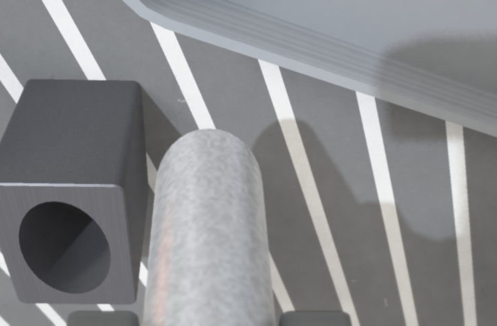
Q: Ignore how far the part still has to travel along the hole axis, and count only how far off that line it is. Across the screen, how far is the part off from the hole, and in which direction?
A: 29 mm to the right
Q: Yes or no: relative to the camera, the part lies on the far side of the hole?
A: No
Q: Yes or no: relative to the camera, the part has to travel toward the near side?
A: No
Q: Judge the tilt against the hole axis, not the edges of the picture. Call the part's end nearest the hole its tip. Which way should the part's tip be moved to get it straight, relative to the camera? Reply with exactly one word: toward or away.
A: away
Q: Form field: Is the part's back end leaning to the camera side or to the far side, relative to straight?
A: The back end leans 2° to the far side.
